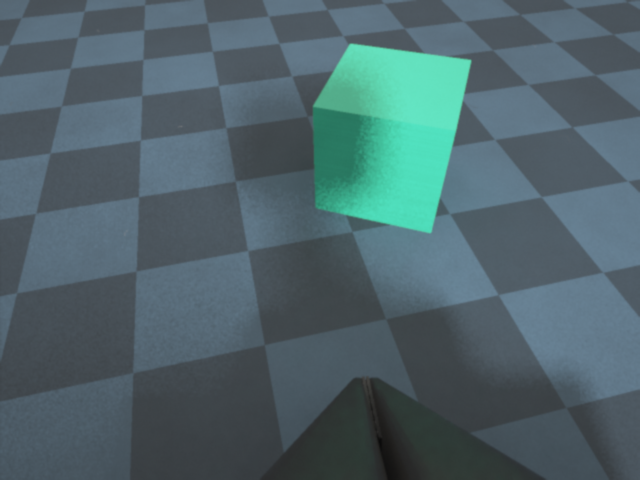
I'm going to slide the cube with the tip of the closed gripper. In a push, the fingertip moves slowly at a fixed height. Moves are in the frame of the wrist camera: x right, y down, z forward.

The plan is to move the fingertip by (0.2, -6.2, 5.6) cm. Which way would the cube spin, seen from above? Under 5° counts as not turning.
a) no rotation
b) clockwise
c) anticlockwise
b
